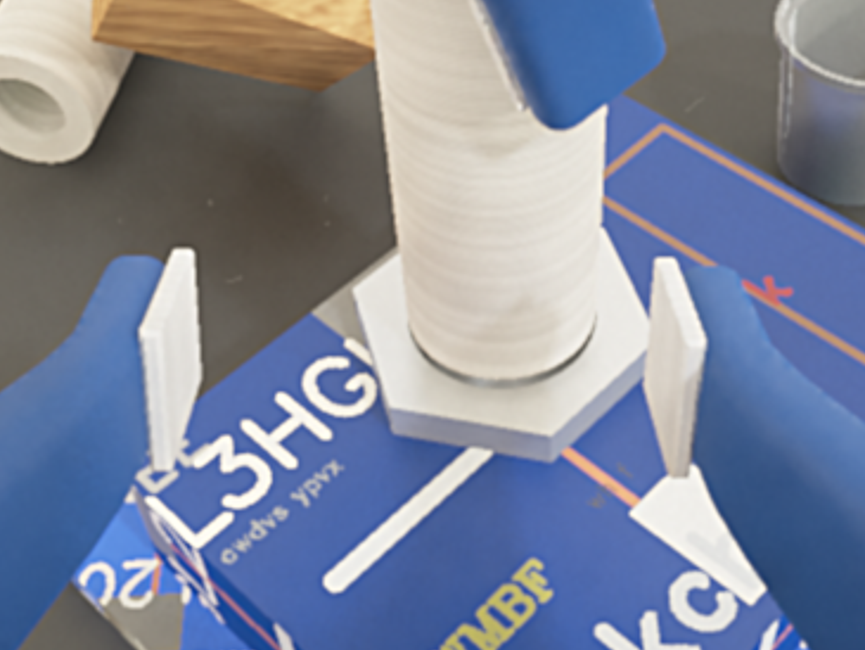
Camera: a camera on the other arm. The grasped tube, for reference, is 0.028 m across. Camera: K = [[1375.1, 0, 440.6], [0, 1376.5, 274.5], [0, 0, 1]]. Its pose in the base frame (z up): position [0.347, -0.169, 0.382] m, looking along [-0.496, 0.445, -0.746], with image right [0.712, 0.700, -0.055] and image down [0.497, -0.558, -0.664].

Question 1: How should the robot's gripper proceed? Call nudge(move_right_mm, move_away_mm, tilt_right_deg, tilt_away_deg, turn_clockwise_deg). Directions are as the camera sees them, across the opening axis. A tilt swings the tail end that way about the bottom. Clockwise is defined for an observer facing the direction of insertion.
nudge(0.0, 0.0, 0, 0, 0)
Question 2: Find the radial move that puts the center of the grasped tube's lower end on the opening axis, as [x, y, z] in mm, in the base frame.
[0.0, 0.0, 0.0]
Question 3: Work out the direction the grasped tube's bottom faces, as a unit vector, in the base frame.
[0.00, 0.00, -1.00]
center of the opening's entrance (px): [501, 313]
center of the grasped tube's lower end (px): [501, 303]
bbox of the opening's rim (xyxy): [408, 243, 596, 388]
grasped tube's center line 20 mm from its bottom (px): [497, 208]
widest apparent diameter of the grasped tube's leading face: 189 px
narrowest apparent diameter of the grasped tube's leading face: 144 px
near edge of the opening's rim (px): [504, 388]
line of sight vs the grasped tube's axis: 40°
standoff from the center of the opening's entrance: 2.3 mm
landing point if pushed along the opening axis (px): [501, 313]
